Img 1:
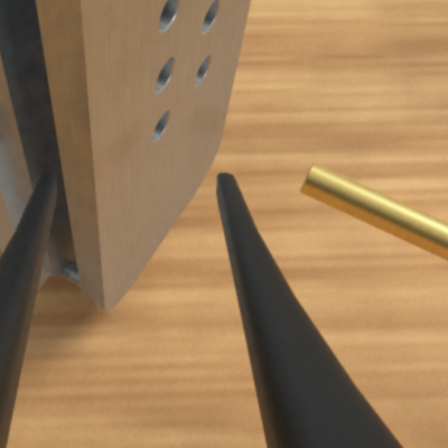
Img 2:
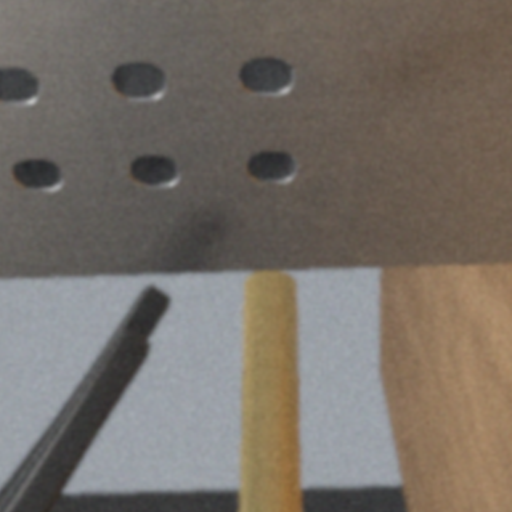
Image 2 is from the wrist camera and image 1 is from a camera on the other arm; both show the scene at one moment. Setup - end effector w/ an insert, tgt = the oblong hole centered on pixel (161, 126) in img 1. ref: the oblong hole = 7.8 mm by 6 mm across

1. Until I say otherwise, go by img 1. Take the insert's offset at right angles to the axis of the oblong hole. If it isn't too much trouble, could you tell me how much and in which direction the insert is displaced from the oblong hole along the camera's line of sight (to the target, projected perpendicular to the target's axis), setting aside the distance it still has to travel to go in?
3 mm away from the camera

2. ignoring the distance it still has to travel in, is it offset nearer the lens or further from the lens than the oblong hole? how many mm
further from the lens, 3 mm

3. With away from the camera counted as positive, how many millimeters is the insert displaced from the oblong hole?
3 mm

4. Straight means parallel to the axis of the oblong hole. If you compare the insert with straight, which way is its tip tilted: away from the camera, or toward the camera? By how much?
Toward the camera, 3 degrees

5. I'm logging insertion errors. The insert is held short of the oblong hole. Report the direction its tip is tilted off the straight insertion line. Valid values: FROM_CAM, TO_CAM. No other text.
TO_CAM

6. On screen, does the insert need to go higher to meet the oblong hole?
No

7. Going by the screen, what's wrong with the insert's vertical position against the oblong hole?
It's high

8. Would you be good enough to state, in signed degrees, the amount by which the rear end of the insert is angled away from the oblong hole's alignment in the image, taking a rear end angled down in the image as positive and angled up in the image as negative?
-4°

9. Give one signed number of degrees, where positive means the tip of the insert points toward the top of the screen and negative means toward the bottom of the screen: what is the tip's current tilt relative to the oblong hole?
-4

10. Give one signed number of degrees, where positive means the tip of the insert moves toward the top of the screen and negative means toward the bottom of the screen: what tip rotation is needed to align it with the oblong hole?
4
